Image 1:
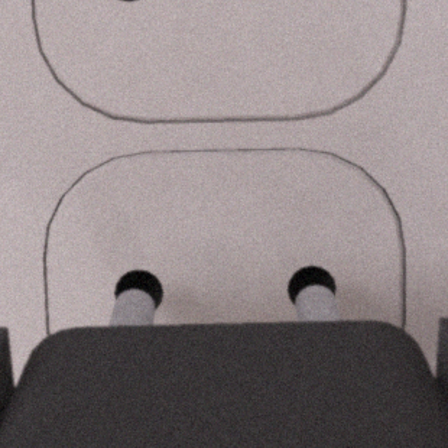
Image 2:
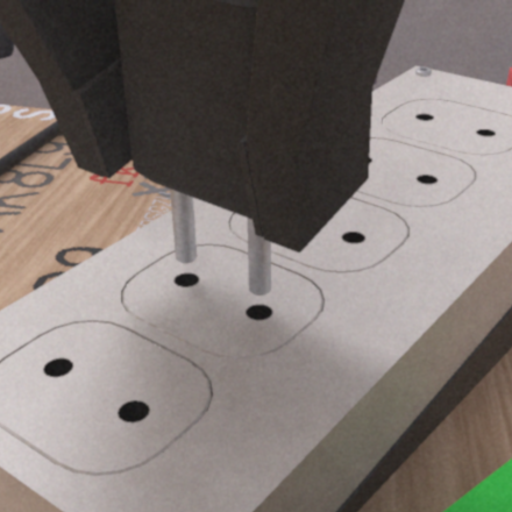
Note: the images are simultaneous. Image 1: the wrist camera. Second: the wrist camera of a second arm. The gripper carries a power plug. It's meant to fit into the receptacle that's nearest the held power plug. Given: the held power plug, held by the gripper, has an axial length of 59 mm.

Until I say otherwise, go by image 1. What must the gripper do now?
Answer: It's lined up and straight, so push it straight in.
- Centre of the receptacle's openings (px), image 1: x=225, y=291
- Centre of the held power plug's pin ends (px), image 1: x=225, y=305
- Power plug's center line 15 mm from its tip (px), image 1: x=225, y=373
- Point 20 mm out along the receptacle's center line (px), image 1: x=226, y=377
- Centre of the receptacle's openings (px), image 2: x=221, y=295
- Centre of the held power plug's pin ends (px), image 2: x=222, y=274
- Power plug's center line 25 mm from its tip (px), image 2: x=217, y=160
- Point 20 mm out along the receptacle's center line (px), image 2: x=217, y=208
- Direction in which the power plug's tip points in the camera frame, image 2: [0.02, 0.82, 0.57]
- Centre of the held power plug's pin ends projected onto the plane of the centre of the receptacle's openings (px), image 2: x=223, y=294
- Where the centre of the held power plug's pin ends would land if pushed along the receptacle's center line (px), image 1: x=225, y=287
